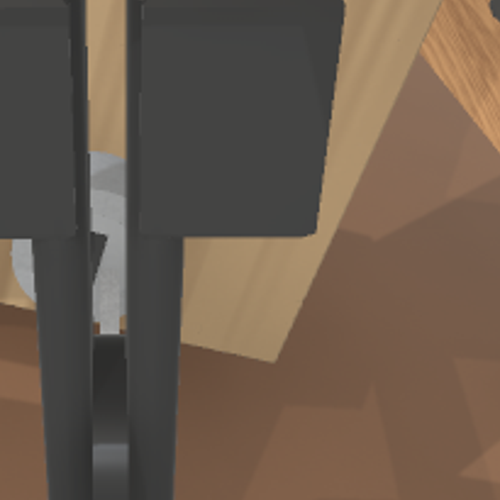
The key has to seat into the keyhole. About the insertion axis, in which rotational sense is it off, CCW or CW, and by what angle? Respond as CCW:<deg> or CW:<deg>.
CCW:16
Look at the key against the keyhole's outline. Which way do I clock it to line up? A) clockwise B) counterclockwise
A
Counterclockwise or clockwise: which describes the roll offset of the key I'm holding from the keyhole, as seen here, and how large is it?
Counterclockwise, 16°.
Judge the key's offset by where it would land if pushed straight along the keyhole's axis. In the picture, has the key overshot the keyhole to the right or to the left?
It has overshot to the right.
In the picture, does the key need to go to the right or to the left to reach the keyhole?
It needs to go to the left.
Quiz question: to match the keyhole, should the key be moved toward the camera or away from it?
Toward it
